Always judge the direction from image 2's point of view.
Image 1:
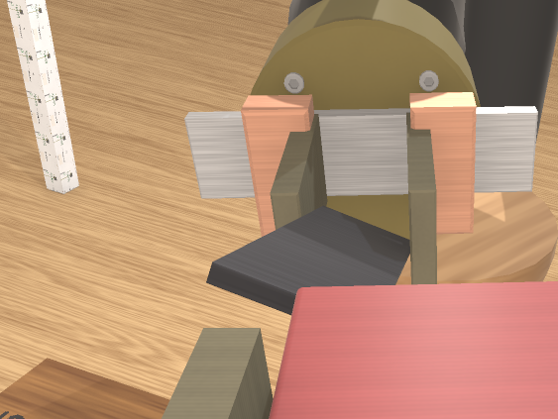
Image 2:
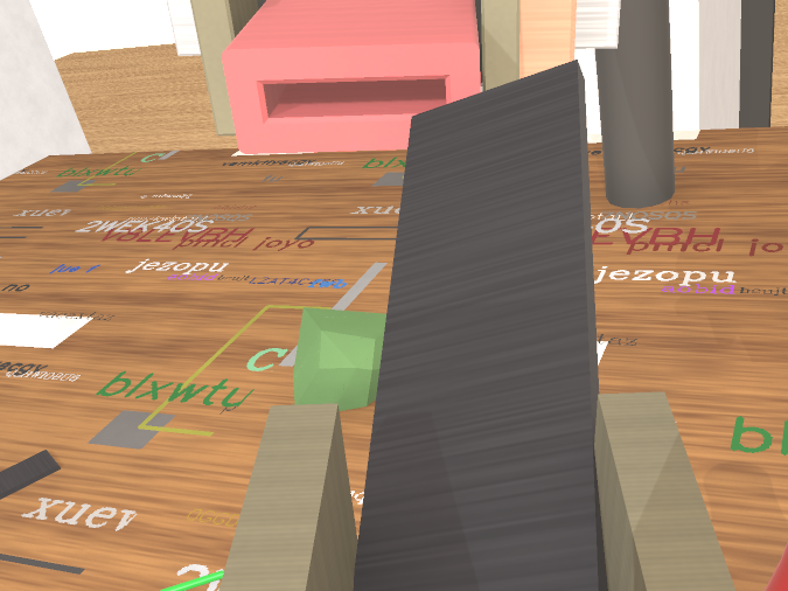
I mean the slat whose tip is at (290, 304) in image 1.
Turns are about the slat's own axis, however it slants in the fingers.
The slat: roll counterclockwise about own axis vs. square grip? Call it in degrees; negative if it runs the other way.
22
